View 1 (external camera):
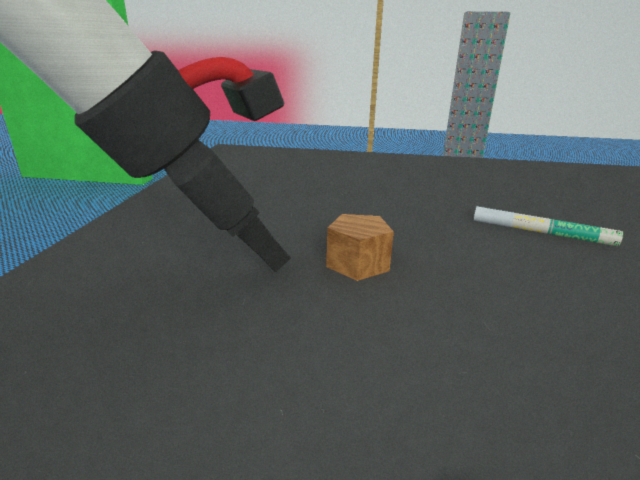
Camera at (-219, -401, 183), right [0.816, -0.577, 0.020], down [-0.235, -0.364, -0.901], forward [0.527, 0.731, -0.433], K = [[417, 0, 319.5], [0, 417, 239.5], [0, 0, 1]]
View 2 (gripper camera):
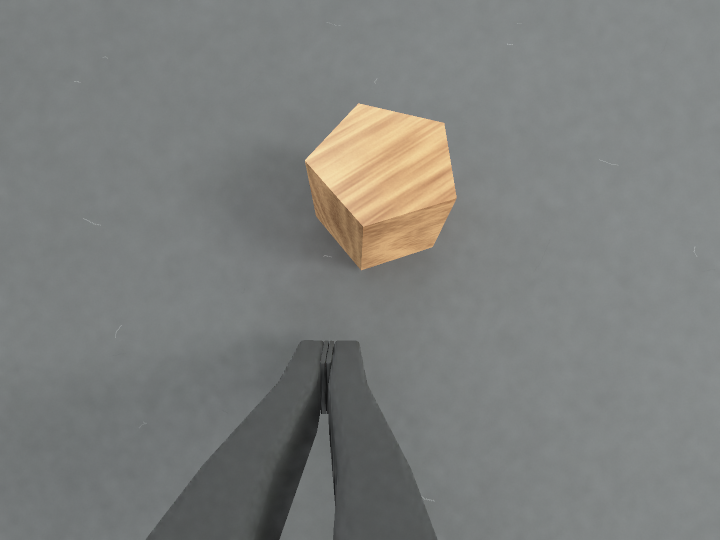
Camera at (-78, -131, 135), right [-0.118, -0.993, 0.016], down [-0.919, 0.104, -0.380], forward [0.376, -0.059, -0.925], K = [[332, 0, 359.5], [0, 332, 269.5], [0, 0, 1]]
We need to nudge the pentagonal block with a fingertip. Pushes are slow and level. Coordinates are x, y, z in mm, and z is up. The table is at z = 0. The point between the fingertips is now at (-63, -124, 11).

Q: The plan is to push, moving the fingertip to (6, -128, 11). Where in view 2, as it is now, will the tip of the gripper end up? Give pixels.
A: (325, 202)

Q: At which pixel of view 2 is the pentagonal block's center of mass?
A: (381, 190)

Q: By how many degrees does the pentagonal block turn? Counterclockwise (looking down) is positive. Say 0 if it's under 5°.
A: -23
